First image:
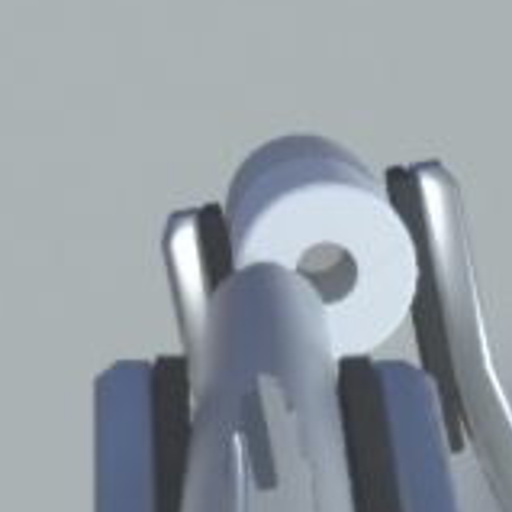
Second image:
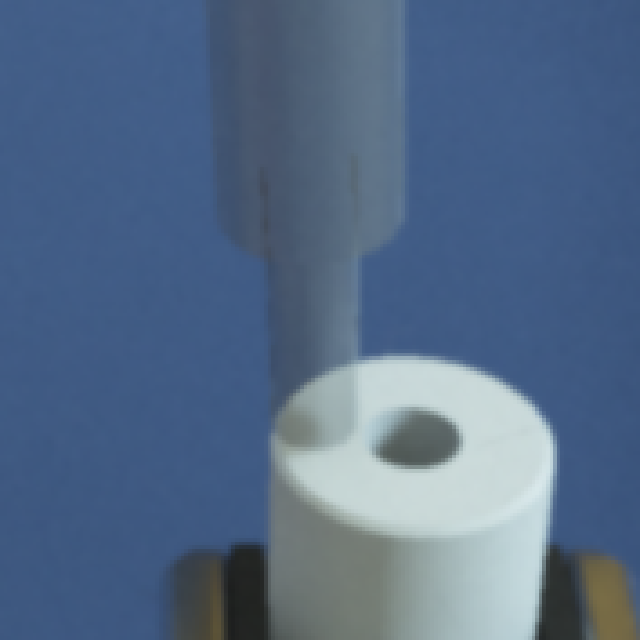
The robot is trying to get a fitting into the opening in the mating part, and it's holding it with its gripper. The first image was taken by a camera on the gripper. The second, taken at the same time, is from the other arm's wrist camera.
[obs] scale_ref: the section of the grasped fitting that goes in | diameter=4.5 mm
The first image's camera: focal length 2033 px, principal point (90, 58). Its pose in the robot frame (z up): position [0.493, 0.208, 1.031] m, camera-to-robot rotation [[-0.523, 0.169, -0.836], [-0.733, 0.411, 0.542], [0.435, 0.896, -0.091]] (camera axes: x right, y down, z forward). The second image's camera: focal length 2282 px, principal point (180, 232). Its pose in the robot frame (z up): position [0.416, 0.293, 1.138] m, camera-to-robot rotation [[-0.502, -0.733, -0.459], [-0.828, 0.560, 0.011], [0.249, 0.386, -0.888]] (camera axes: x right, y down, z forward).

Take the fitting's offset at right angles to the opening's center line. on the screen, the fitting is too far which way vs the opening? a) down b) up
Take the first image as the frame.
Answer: a
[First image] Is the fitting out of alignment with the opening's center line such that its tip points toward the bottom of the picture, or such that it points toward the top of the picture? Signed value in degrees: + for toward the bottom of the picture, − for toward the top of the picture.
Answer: 0.0
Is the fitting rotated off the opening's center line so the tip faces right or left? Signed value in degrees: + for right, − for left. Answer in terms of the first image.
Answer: 2.9
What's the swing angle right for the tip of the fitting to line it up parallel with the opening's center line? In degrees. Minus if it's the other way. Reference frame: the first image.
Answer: -2.9
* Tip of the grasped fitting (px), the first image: (265, 287)
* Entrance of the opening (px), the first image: (326, 273)
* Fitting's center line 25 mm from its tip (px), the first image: (266, 364)
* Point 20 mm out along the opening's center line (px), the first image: (349, 331)
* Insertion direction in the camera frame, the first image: [0.03, -0.10, 0.99]
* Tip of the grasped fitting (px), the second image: (315, 424)
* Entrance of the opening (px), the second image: (412, 437)
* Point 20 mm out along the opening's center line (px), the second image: (435, 101)
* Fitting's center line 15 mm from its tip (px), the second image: (309, 175)
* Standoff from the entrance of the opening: 1 mm
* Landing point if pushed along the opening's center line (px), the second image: (314, 437)
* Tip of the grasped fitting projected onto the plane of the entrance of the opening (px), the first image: (265, 284)
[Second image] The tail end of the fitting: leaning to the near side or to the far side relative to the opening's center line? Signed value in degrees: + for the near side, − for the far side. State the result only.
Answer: -0.4
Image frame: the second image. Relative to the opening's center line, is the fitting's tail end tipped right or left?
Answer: Left
